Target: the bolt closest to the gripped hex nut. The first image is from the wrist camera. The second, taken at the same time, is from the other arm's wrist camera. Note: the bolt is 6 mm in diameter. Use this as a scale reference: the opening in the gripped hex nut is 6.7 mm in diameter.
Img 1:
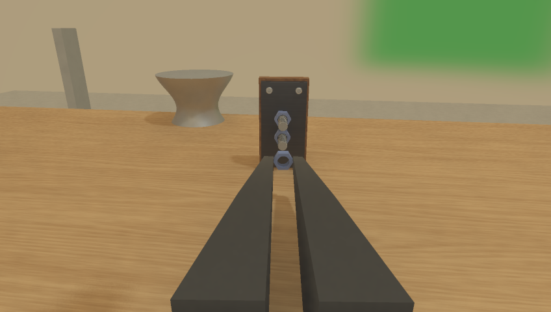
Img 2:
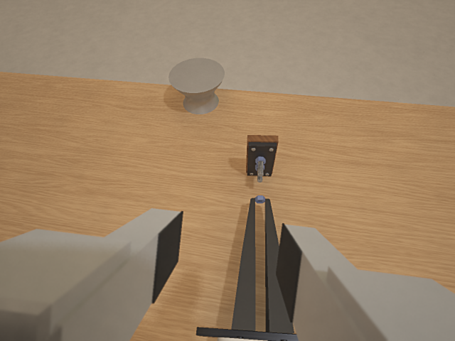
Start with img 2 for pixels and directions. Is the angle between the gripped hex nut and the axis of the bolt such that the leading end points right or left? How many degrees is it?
Unclear from this view: probably between 27° left and 2° right. A closer look or another angle would help.

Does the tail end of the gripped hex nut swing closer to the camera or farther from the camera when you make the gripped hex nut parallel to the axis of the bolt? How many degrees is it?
Unclear from this view: probably between 13° closer and 17° farther. A closer look or another angle would help.
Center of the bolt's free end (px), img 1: (282, 146)
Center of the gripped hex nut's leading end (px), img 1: (282, 158)
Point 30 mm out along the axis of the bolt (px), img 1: (283, 164)
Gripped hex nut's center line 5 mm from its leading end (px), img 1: (283, 161)
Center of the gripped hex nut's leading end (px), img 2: (259, 197)
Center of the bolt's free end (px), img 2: (259, 181)
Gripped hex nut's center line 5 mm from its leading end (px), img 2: (260, 201)
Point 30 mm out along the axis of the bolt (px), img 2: (260, 205)
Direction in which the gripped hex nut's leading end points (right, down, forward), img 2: [0.02, -0.84, 0.55]
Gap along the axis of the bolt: 20 mm
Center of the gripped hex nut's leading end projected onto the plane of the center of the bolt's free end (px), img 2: (259, 181)
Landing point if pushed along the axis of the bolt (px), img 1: (282, 146)

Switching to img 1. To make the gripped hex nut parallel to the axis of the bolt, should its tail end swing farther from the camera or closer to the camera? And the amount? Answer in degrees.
Can't tell exactly from this view: somewhere between 26° closer and 4° farther. A closer look or another angle would help.
